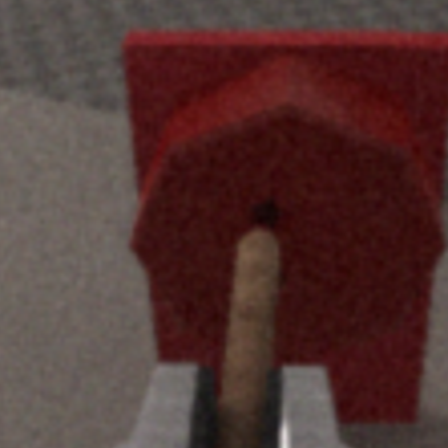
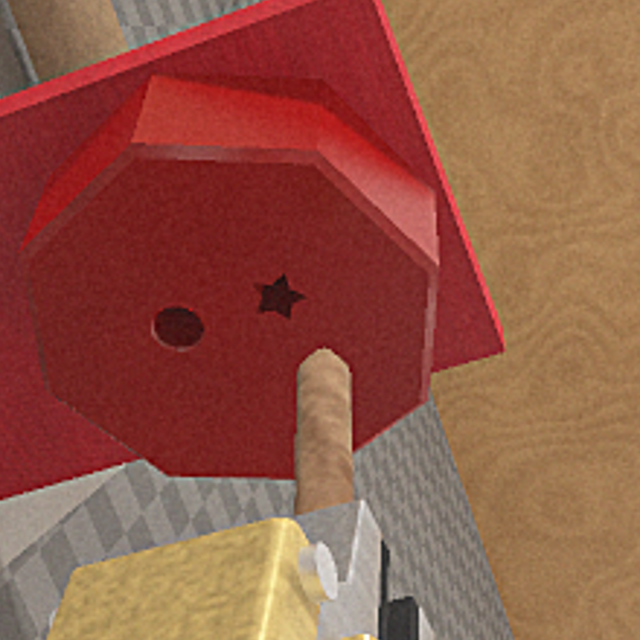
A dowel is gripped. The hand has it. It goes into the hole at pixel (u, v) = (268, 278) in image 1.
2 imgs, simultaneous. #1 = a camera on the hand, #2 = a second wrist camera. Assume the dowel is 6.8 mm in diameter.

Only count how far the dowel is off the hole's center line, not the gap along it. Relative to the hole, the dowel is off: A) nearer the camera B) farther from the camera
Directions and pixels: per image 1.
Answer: A

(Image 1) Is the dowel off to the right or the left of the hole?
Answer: It's off to the left.

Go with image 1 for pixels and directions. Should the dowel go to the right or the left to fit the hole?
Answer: It should go to the right.

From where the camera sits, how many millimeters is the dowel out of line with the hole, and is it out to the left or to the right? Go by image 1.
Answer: 2.0 mm, to the left

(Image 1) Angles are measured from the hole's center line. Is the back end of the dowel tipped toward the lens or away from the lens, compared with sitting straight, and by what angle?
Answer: Toward the lens, 2°

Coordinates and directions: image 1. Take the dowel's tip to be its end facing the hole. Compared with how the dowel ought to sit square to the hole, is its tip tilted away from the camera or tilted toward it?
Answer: Away from the camera

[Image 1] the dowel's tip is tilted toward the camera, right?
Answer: no
